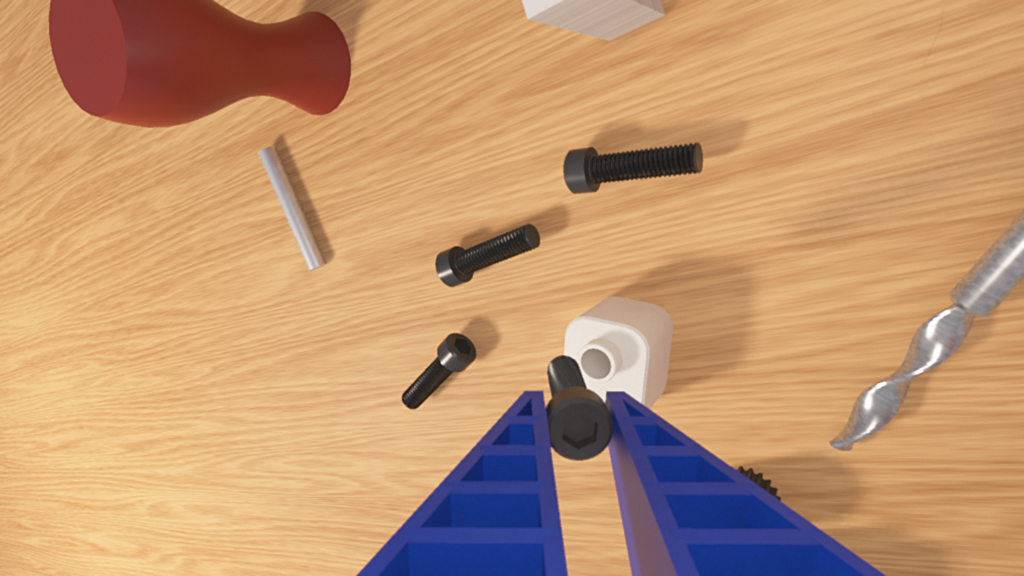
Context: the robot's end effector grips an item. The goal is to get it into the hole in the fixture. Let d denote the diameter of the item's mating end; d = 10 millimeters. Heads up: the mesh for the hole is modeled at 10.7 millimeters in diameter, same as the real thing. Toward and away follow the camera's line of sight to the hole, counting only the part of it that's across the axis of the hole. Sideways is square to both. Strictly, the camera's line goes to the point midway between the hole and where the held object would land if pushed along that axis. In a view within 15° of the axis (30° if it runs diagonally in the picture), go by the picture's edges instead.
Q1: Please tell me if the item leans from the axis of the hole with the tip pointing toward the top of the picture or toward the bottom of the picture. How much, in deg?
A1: 18° up
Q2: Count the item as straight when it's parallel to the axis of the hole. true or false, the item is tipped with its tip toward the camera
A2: false
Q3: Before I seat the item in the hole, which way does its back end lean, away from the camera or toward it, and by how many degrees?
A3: Toward the camera, by 25 degrees.
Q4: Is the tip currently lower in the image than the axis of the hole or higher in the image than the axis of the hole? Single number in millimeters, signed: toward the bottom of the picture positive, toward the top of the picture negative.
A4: -5
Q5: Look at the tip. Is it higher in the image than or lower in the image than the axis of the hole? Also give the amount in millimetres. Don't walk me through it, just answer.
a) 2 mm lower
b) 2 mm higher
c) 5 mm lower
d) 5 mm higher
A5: d
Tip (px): (563, 370)
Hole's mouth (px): (595, 363)
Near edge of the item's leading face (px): (573, 358)
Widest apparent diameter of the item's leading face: 32 px
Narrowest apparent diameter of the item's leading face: 31 px
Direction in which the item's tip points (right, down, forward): [0.00, -0.18, 0.98]
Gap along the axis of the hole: 19 mm
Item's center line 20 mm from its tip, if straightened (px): (531, 396)
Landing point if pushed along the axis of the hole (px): (589, 349)
